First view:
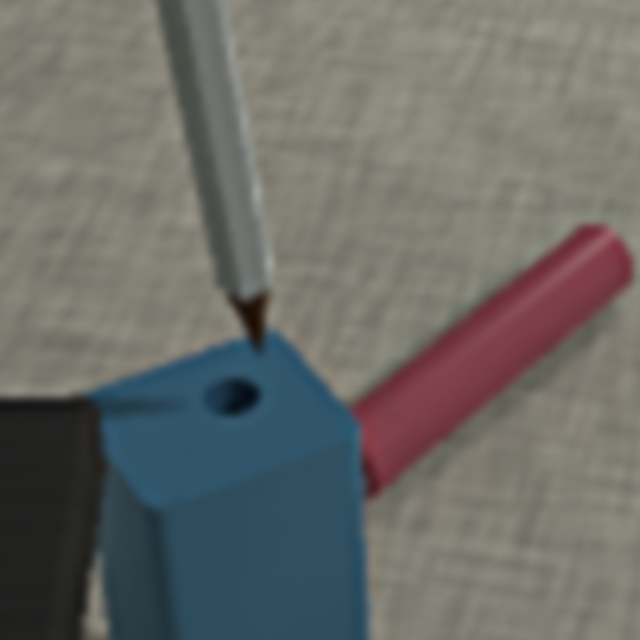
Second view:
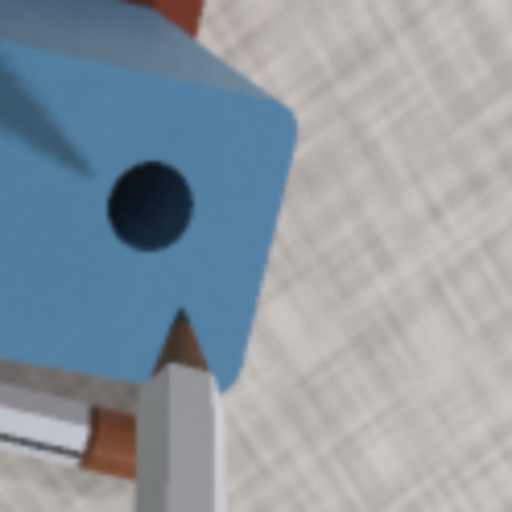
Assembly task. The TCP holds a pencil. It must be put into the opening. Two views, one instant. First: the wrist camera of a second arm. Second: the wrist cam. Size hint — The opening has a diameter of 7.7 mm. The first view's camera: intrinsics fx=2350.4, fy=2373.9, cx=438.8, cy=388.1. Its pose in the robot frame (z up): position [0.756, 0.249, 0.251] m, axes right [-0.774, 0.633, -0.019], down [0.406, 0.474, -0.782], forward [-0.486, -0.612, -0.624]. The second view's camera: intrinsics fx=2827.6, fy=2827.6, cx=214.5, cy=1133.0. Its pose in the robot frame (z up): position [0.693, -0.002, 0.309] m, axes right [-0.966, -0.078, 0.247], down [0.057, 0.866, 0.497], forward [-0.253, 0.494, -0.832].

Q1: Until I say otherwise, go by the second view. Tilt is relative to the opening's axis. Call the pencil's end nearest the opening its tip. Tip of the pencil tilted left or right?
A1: Right
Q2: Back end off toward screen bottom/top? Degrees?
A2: Toward screen bottom, 11.4°
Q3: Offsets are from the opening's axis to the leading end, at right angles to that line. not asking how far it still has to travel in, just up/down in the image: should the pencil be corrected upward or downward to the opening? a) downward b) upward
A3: b
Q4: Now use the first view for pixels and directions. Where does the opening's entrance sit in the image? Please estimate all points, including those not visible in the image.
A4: (231, 396)
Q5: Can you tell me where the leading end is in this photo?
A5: (260, 353)
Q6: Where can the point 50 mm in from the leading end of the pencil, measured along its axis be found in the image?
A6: (206, 81)
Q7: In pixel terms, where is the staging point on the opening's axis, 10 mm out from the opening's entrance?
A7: (225, 333)
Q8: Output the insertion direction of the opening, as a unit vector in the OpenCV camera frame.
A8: [0.02, 0.78, 0.62]
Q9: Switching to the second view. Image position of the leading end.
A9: (181, 311)
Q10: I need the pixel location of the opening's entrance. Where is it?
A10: (150, 207)
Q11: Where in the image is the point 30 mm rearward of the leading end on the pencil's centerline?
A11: (180, 490)
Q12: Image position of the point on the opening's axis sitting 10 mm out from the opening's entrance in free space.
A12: (177, 233)
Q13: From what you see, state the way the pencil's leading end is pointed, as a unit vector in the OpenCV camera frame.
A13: [-0.01, -0.67, 0.74]
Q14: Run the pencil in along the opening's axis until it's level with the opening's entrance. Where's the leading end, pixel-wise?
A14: (153, 281)
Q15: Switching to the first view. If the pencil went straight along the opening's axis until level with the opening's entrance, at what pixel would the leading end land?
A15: (265, 418)
